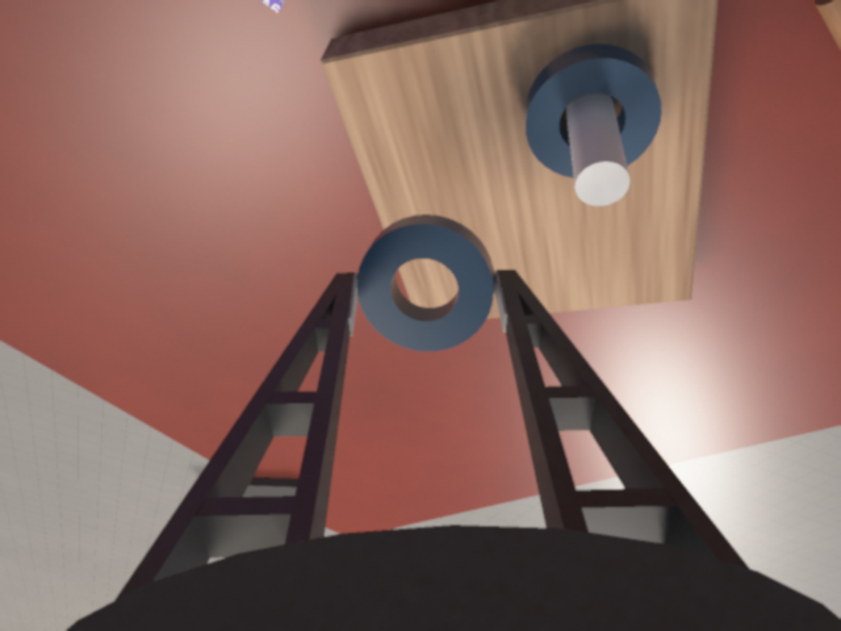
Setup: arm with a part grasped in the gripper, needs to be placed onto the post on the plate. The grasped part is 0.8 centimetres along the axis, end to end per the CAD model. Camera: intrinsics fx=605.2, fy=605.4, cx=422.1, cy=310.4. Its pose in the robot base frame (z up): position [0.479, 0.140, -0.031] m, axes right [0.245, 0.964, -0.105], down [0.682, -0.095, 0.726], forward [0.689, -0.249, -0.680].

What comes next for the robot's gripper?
Tilt the part's back end 21.8 deg to the far side, pivoting on its leading end. Shift the part 38.0 mm right and 21.5 mm to the near side. Then push it straight on.
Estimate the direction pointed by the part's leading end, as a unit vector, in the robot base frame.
[0.37, -0.07, -0.93]
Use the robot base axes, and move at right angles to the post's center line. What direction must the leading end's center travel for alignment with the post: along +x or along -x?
-x
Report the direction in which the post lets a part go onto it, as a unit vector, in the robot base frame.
[0.00, 0.00, -1.00]
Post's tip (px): (602,184)
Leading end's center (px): (428,278)
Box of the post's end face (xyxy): [575, 161, 629, 205]
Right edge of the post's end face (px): (629,184)
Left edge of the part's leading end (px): (363,278)
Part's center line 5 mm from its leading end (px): (425,286)
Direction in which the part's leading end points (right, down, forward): [0.12, -0.42, 0.90]
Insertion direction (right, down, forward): [0.10, -0.73, 0.68]
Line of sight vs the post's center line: 35.8 deg
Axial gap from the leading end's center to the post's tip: 5.8 mm
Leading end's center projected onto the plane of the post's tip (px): (430,261)
